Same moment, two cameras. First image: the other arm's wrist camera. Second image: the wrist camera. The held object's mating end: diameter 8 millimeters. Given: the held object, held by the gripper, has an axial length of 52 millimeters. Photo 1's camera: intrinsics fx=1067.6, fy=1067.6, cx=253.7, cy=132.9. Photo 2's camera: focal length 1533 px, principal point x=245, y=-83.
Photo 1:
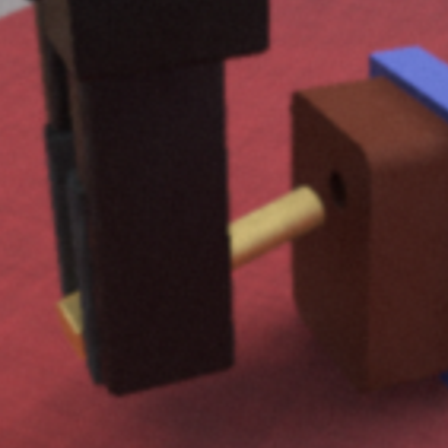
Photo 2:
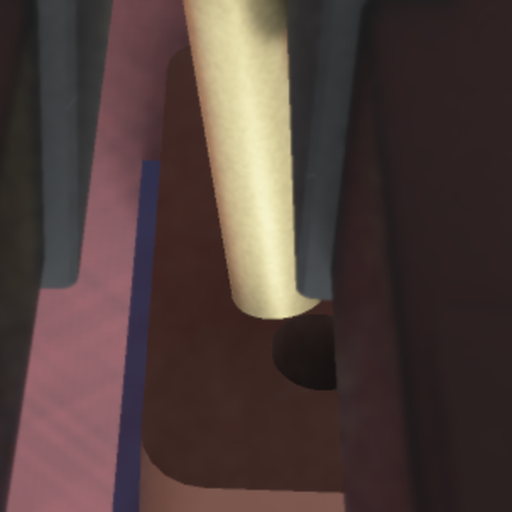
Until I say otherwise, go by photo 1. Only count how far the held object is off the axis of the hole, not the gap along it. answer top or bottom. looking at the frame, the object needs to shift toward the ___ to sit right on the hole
top
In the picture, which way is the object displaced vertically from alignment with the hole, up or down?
Down
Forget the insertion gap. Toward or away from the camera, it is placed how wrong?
Too much toward the camera
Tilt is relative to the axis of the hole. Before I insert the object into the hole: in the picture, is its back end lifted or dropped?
Dropped
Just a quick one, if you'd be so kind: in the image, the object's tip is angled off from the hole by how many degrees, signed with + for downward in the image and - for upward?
-15°
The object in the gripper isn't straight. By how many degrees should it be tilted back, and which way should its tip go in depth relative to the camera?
4°, tip toward the camera
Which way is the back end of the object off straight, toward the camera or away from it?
Toward the camera, by 4°.
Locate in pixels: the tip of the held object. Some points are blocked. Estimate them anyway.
x=311, y=205
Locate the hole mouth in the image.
x=337, y=190
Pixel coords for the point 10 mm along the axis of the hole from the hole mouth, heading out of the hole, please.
x=291, y=199
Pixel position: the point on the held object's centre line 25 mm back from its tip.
x=201, y=263
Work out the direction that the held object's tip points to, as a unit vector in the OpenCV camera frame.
[0.83, -0.40, 0.38]
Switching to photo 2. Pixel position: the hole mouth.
x=319, y=351
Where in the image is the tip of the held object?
x=280, y=288
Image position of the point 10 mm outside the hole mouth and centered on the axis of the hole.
x=329, y=267
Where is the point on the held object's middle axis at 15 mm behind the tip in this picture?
x=256, y=129
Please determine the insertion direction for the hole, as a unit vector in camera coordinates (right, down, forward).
[-0.05, 0.84, 0.55]
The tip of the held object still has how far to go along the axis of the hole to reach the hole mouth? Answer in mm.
7.3 mm
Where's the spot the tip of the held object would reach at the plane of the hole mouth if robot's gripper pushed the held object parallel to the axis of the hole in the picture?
x=274, y=349
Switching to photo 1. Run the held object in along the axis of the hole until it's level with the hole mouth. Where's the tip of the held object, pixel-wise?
x=346, y=198
